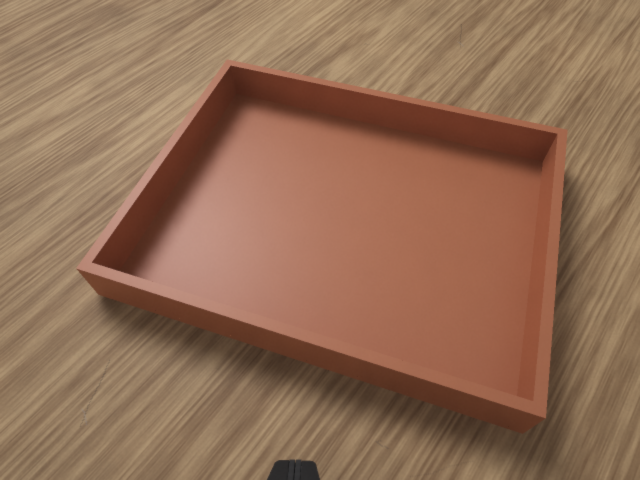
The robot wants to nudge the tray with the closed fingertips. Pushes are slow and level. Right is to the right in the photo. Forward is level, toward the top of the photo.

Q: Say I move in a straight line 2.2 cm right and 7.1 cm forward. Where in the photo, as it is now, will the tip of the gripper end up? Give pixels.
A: (359, 265)

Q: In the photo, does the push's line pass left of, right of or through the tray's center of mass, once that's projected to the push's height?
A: Right of it

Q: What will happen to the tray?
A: It slides, and turns counterclockwise by about 10° (seen from above).

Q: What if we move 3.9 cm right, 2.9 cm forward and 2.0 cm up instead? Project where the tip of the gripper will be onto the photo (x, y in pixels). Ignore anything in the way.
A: (425, 348)

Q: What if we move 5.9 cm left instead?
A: (102, 468)
